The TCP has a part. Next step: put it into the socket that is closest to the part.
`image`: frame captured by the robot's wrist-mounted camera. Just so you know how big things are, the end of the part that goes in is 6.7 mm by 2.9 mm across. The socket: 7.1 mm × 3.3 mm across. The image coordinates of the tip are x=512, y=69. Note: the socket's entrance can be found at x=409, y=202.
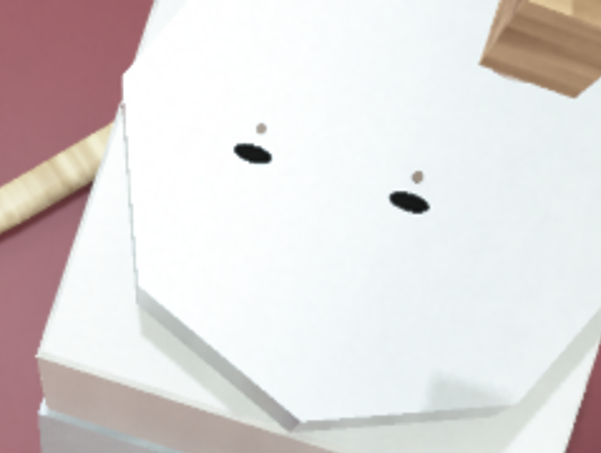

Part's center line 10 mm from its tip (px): x=557, y=16
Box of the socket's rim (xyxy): [388, 191, 429, 213]
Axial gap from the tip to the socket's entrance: 43.2 mm
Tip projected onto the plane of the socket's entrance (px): x=396, y=222
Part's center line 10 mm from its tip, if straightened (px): x=552, y=15
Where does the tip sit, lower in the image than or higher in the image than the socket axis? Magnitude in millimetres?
Lower, 3.4 mm
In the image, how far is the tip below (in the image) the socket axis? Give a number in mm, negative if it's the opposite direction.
3.4
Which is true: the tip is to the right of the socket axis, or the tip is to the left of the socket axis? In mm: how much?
Left, 2.1 mm
